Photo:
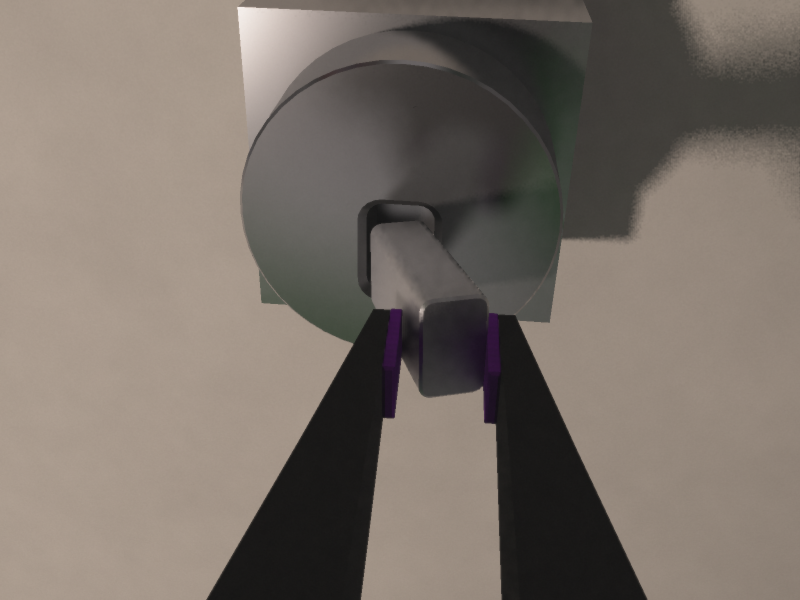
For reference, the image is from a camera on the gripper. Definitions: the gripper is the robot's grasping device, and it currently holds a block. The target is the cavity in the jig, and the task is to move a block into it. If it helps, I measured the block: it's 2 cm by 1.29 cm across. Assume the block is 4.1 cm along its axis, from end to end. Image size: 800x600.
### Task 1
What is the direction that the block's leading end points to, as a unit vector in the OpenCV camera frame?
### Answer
[-0.24, -0.41, 0.88]
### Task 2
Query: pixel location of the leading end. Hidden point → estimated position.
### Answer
[398, 263]
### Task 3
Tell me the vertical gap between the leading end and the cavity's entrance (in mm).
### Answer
4
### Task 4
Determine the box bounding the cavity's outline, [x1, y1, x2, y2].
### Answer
[365, 206, 434, 297]
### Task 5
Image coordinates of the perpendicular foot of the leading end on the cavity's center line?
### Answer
[397, 262]
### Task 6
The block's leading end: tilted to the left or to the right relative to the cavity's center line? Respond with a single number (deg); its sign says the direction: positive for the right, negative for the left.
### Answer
-17.8
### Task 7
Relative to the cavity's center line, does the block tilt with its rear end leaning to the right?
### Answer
yes
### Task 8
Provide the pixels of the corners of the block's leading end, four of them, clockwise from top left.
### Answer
[372, 225], [424, 221], [423, 299], [373, 304]
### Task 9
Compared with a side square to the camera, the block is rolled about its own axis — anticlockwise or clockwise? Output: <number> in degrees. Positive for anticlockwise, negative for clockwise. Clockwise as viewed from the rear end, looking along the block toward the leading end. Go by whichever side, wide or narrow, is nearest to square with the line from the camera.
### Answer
-30.5
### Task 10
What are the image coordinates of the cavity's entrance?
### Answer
[399, 253]
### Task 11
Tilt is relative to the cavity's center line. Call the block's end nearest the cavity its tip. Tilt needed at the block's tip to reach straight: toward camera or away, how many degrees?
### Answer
Toward, 10.8°
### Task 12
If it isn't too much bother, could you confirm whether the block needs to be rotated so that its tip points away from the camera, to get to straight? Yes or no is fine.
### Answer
No
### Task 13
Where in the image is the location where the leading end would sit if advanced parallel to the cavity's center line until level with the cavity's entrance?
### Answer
[400, 254]
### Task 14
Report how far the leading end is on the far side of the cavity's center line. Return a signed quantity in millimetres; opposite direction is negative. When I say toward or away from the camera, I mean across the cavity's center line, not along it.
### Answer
0
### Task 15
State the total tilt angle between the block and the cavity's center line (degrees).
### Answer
20.7
